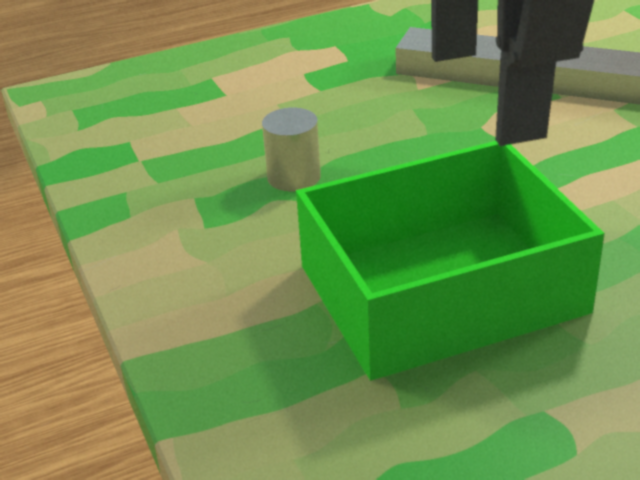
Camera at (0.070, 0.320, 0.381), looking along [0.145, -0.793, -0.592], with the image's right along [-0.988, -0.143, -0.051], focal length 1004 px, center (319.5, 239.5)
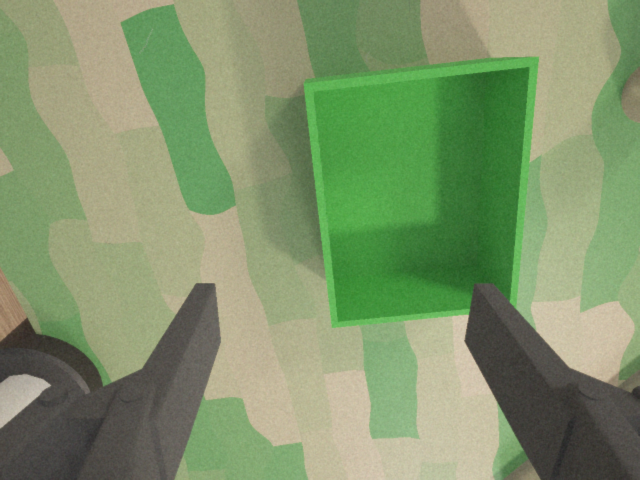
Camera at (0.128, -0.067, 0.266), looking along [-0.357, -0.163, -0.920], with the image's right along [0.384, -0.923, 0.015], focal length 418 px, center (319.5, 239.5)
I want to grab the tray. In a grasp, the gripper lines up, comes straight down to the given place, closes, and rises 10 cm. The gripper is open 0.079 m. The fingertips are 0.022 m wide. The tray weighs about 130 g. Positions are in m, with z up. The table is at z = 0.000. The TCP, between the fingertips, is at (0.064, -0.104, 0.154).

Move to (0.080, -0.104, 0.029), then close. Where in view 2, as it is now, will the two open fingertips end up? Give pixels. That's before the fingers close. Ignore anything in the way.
(272, 172) and (409, 173)

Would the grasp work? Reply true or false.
true

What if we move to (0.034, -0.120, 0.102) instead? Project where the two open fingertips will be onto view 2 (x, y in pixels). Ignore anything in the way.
(256, 314) and (427, 314)

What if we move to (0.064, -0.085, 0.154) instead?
(160, 294) and (417, 294)

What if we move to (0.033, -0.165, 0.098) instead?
(343, 340) and (504, 340)

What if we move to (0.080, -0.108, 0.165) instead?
(242, 295) and (525, 295)
